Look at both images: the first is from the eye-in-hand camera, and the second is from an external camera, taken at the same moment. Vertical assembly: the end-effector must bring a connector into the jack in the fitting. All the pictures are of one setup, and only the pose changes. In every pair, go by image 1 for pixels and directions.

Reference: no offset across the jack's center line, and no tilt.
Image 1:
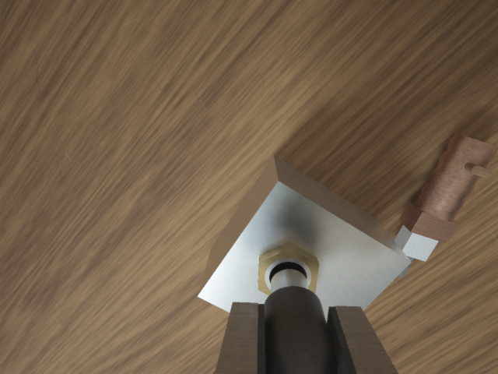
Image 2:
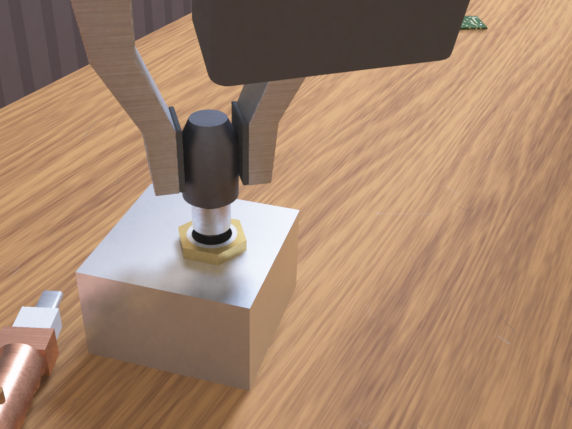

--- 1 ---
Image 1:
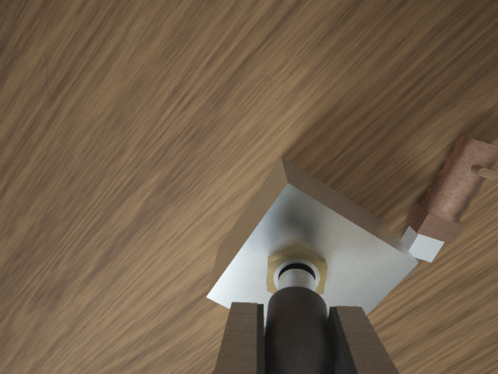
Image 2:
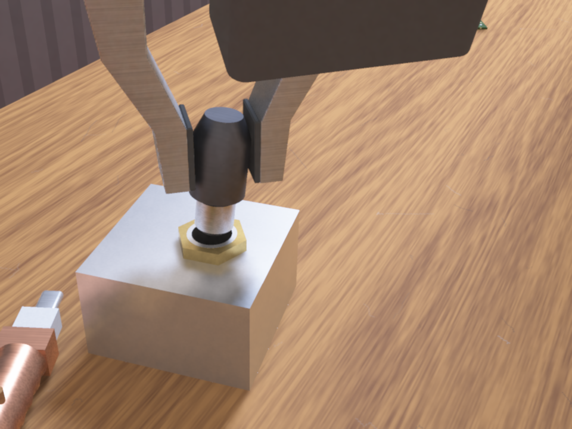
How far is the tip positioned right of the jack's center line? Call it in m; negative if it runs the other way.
0.000

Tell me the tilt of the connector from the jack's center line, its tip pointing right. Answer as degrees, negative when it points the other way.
6

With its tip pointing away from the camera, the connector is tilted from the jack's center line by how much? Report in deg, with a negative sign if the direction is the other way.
0

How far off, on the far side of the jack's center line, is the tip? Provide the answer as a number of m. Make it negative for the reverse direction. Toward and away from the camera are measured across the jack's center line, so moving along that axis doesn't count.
-0.002
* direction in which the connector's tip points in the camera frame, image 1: [0.14, -0.37, 0.92]
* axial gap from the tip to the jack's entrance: 0.003 m

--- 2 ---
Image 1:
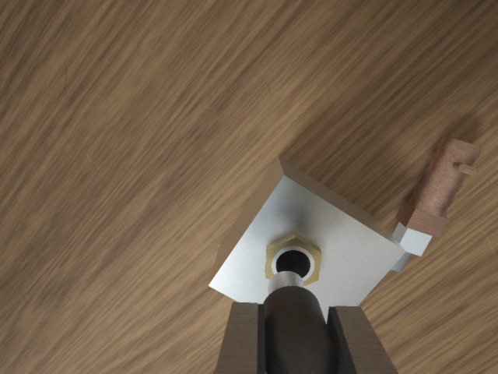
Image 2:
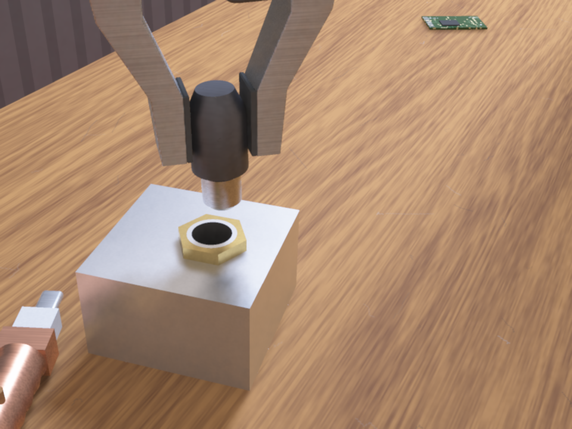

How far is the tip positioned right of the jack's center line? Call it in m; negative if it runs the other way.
-0.004

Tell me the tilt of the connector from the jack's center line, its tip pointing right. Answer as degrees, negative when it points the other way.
-2

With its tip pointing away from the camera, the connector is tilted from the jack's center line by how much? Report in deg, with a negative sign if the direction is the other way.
-1
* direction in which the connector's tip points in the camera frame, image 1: [-0.01, -0.30, 0.96]
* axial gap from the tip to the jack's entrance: 0.011 m

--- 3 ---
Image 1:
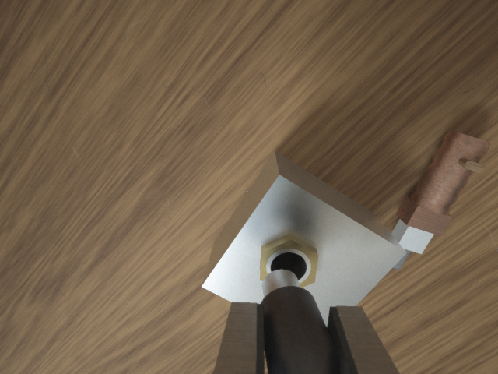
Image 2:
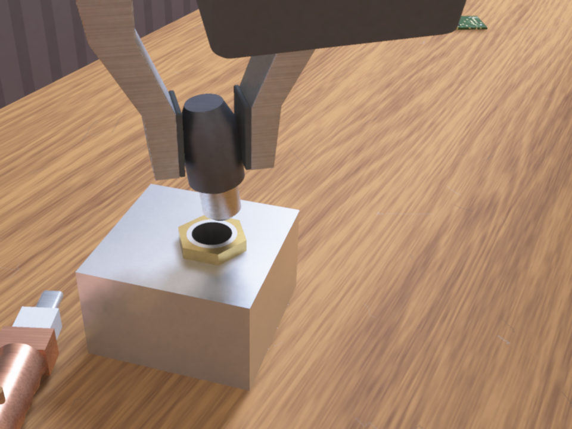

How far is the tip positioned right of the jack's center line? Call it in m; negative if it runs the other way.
-0.004

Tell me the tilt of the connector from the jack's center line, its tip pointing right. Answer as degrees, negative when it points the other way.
-7

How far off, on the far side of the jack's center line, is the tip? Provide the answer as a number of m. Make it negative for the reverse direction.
0.000
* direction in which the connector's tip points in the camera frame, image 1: [-0.09, -0.34, 0.93]
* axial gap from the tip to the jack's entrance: 0.007 m

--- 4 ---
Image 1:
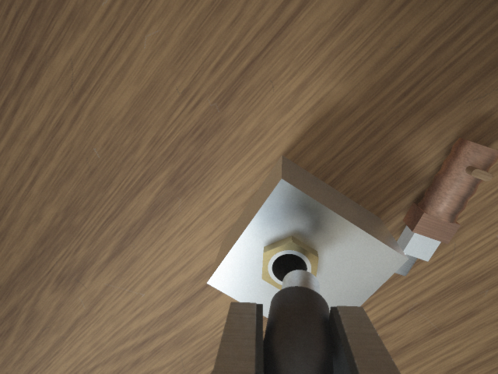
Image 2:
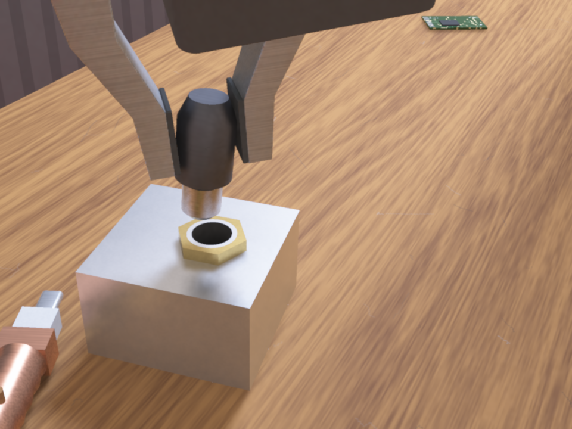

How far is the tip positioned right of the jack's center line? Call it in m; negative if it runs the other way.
0.004

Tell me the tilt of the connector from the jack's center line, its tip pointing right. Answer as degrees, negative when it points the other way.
5

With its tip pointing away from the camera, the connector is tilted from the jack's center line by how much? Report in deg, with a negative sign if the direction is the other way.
1

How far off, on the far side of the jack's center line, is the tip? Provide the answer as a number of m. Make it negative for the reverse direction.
-0.002
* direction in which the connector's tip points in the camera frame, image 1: [0.20, -0.34, 0.92]
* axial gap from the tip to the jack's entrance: 0.010 m
